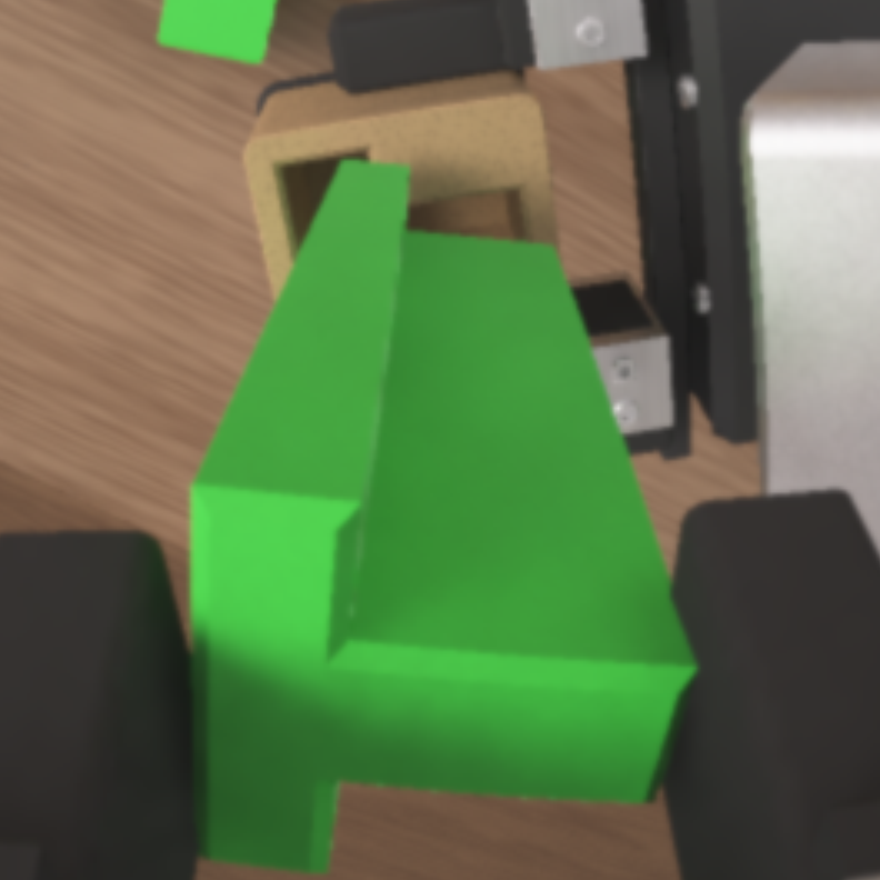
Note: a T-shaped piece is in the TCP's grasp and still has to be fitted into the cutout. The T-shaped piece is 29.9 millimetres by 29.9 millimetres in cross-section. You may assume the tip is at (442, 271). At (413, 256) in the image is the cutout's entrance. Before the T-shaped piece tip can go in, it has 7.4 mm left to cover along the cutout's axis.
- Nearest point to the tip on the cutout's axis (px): (415, 275)
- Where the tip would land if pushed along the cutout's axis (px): (439, 253)
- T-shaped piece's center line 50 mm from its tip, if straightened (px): (471, 457)
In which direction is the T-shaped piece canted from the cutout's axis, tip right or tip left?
Right
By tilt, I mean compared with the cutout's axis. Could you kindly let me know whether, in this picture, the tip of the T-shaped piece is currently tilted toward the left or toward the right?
The tip is tilted toward the right.
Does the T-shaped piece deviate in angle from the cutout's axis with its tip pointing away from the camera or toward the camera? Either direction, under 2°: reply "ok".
Away
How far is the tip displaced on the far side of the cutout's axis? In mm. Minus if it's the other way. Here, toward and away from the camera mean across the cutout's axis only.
0
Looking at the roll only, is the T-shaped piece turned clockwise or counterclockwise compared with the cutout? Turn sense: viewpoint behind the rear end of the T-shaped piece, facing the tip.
Clockwise
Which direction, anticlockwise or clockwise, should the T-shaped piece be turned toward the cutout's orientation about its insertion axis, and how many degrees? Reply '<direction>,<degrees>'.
anticlockwise,13.9
